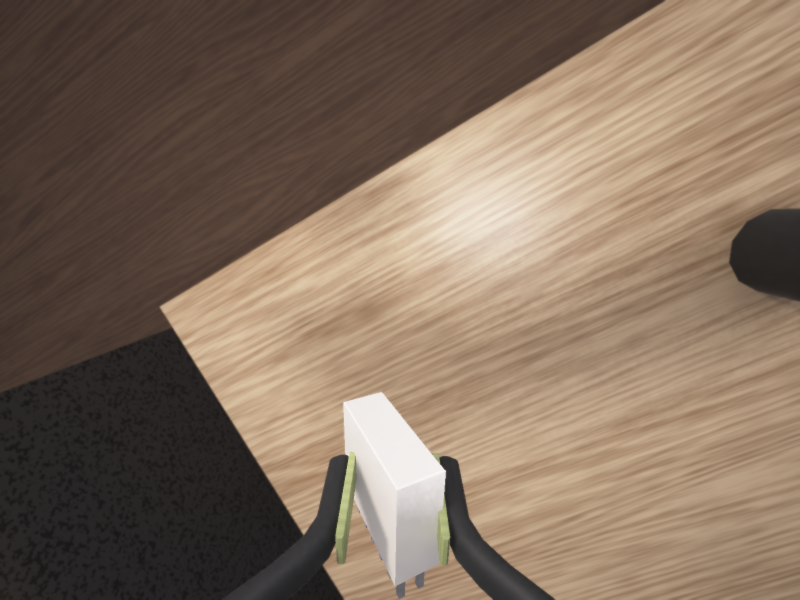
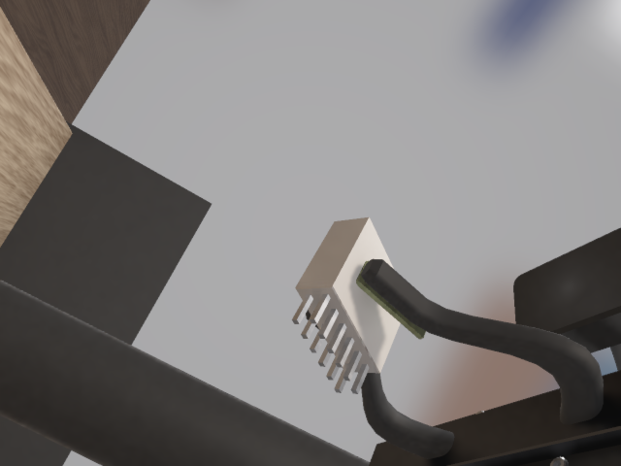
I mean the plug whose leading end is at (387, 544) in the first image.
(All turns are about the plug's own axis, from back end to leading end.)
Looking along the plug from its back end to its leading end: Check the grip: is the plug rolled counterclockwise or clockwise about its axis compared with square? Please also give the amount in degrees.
counterclockwise, 27°
